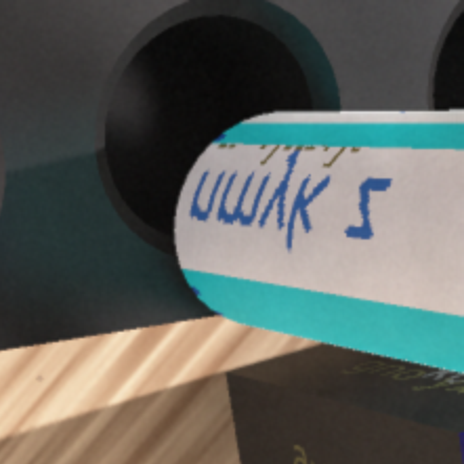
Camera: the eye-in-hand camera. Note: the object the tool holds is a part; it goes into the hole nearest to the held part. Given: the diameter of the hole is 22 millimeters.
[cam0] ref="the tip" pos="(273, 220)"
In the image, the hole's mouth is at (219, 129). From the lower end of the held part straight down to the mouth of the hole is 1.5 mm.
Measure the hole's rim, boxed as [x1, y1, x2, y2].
[113, 13, 323, 242]
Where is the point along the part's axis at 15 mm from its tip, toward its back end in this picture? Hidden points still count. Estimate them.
(360, 230)
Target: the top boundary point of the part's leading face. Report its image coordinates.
(287, 112)
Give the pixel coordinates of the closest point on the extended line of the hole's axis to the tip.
(226, 129)
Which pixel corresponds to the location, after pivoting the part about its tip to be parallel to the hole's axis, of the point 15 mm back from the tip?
(361, 229)
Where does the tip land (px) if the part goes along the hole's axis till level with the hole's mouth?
(265, 220)
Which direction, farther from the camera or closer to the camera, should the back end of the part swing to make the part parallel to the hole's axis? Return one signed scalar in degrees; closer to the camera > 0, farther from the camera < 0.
0
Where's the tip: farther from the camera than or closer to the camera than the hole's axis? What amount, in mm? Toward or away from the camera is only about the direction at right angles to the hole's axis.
6.0 mm farther
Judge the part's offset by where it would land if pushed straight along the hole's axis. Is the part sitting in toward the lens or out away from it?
out
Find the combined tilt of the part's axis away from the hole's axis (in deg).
0
